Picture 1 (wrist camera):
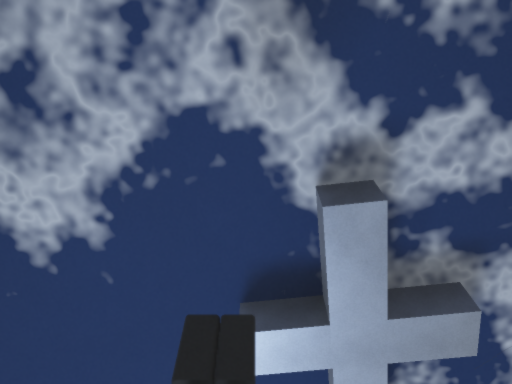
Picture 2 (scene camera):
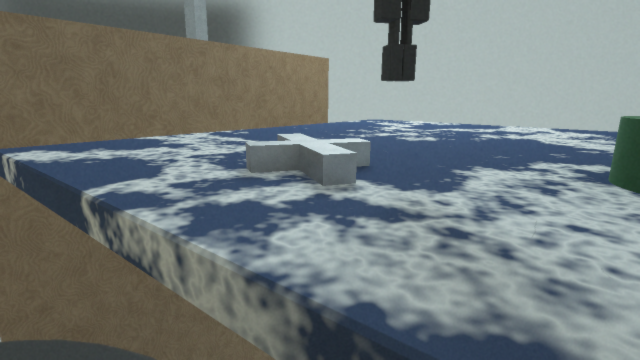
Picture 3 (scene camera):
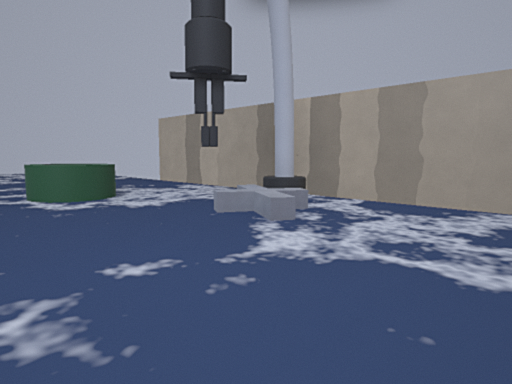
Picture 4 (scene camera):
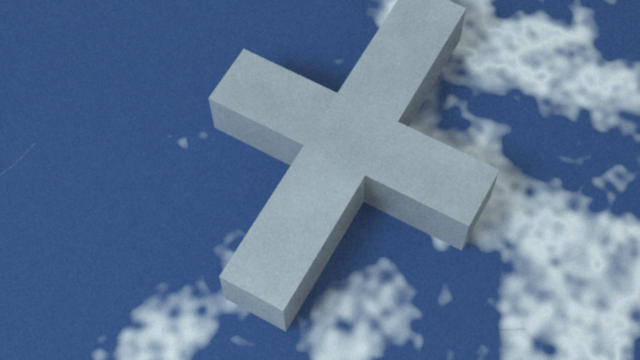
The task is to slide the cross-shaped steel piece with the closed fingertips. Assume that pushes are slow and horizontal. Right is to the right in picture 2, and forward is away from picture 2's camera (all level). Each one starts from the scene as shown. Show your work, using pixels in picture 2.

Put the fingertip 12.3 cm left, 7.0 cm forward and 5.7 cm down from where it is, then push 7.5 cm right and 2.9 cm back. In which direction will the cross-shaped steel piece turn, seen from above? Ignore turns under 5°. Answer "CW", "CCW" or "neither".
Center of mass: (309, 154)
Path: (253, 143) to (331, 148)
Looking along the push, its line passes 1.3 cm left of the center of mass.
Pushing on the left turns it clockwise.
Answer: CW

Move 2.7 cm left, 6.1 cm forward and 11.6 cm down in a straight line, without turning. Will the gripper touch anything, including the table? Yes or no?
Path of the gripper's tip: (397, 80) to (350, 204)
Height above the table: 7.3 cm to -4.3 cm
After 6.8 cm, a finger hits the cross-shaped steel piece at (357, 141).
Answer: Yes
